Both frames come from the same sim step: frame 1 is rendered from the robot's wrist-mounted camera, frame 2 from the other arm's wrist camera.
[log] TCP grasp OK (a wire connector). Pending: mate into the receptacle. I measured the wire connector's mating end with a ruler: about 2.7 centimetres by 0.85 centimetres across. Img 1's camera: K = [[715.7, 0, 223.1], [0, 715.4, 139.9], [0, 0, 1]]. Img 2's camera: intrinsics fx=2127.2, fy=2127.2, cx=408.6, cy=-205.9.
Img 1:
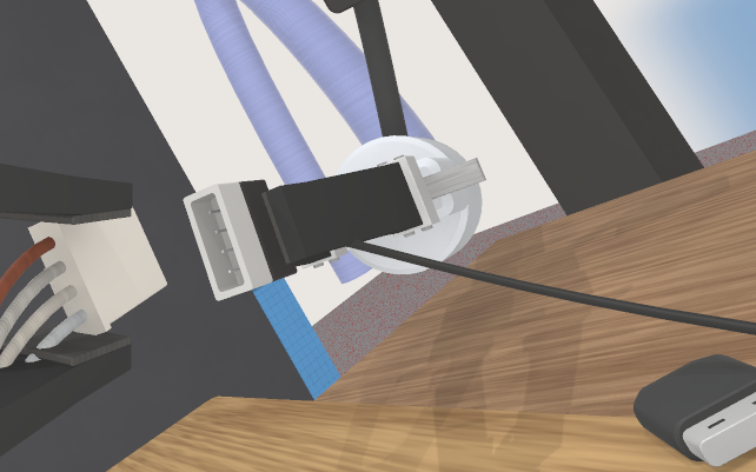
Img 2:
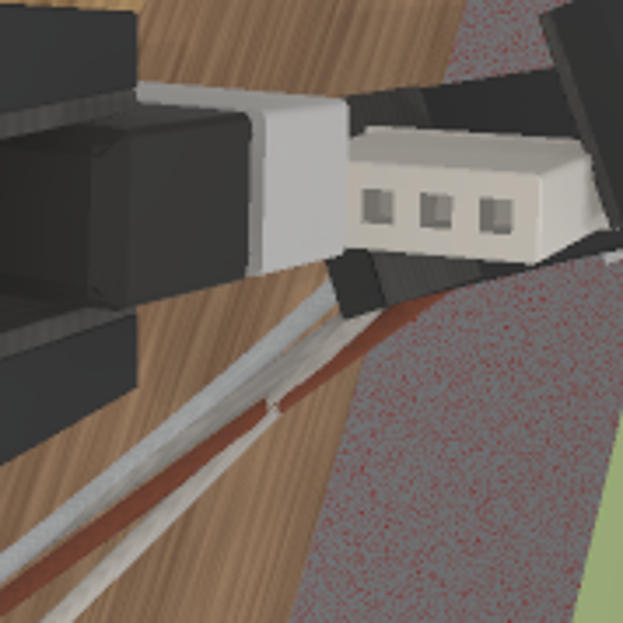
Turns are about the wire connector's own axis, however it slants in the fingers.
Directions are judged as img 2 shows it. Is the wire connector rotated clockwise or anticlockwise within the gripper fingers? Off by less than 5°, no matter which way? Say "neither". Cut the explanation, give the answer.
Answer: clockwise

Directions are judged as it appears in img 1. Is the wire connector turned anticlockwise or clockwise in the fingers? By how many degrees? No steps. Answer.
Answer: 22.9° anticlockwise

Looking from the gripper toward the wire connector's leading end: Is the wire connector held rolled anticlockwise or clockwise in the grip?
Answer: anticlockwise
